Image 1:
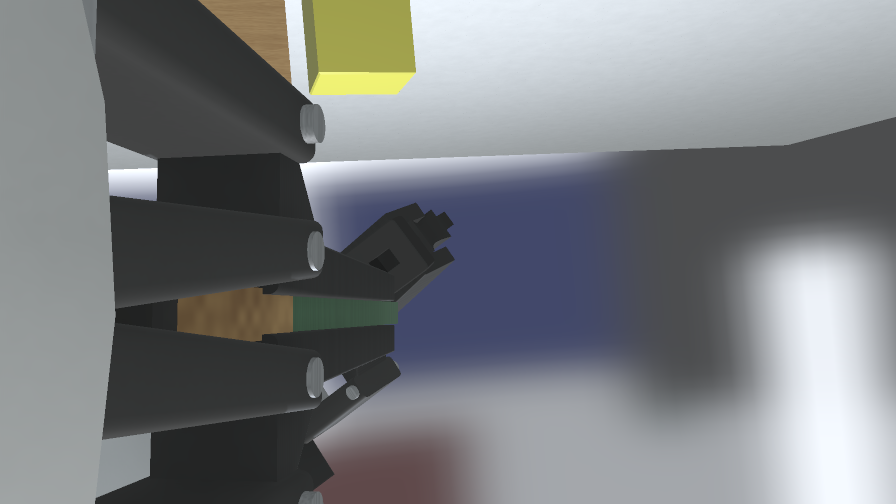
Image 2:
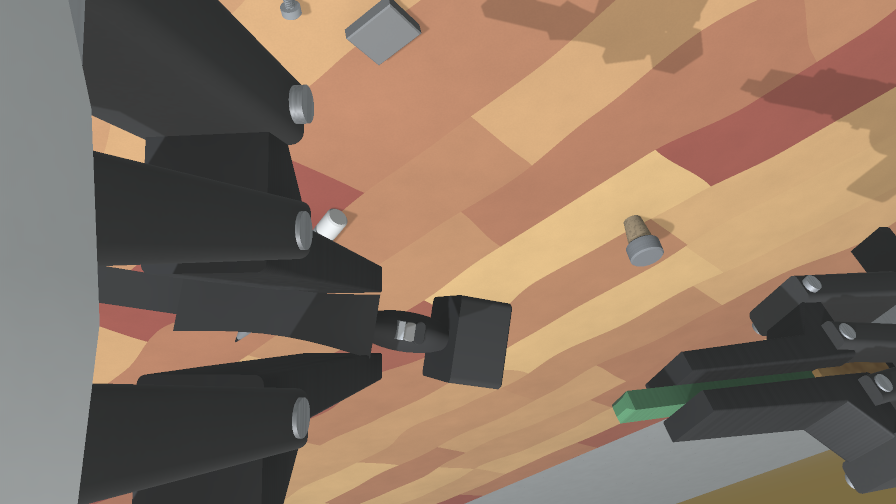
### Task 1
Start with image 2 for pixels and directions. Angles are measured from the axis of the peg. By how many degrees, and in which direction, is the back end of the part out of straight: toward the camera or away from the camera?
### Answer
6.2°, away from the camera
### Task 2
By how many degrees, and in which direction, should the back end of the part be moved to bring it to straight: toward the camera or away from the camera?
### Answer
6.2°, toward the camera
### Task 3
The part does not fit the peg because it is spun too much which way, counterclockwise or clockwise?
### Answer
clockwise
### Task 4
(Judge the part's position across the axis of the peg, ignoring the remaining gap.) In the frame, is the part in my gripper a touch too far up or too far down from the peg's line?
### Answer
up
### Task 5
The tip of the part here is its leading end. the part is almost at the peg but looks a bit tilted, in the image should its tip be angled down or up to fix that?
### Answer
its tip should be angled up.
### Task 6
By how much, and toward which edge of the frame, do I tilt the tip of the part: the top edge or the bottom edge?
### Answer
11.9° toward the top edge
